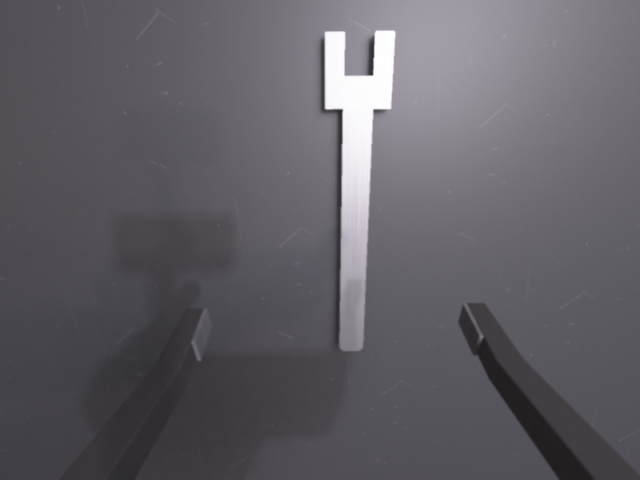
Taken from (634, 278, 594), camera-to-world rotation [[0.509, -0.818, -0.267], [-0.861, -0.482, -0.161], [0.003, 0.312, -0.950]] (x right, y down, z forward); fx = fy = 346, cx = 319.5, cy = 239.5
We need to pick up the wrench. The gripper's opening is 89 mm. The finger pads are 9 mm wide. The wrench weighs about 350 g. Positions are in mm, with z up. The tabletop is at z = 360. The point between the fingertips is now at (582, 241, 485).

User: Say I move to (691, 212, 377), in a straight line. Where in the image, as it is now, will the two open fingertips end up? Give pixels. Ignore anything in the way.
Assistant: (390, 99) and (543, 96)

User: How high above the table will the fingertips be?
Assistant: 17 mm

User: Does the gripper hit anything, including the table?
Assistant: No.

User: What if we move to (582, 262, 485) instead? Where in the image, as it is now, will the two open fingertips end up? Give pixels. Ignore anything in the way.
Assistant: (153, 290) and (411, 285)

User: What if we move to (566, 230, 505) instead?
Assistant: (202, 405) and (482, 400)
